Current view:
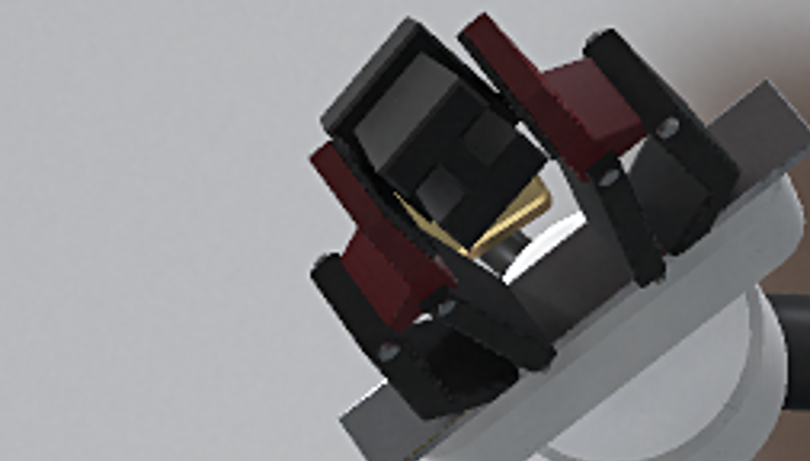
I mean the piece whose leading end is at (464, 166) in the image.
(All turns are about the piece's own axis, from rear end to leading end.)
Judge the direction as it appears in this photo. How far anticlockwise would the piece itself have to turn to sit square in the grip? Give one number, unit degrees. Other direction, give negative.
-10
